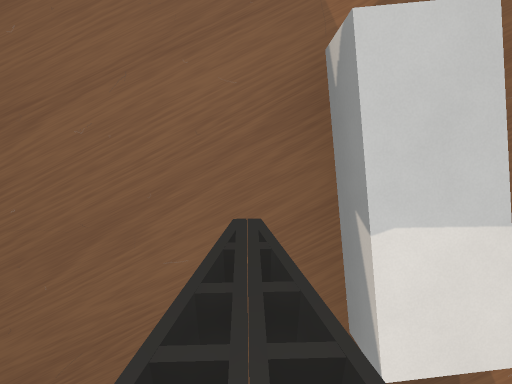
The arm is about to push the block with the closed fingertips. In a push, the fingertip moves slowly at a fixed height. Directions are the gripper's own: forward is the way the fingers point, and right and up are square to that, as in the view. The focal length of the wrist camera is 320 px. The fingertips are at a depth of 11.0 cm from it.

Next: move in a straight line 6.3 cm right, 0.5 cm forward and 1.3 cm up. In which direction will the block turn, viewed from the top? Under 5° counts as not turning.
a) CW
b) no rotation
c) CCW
b

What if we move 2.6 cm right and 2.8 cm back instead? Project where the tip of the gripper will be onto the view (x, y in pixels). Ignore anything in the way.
(344, 294)

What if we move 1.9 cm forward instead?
(246, 211)

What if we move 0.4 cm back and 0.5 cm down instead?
(247, 257)
